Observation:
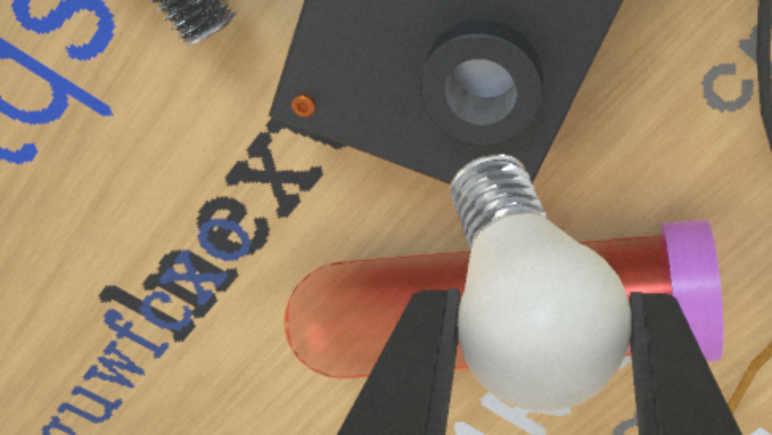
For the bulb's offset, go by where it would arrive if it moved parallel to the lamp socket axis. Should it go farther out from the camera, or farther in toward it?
Farther in toward the camera, 2 mm.
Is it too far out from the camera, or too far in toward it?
Too far out from the camera, 2 mm.
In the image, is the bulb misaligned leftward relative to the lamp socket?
No
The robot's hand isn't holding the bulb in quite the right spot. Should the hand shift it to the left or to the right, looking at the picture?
It should shift it to the left.
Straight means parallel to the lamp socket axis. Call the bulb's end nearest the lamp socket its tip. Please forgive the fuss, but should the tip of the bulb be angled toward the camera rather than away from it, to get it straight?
No
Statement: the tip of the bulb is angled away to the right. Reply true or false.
false
